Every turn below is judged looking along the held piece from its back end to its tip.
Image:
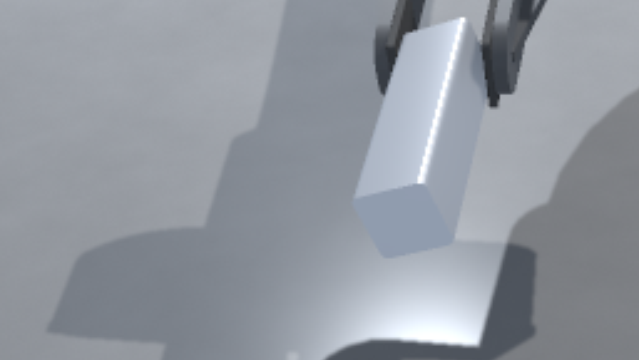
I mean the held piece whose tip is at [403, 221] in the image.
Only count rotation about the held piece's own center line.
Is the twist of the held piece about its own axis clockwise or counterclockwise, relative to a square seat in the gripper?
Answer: clockwise
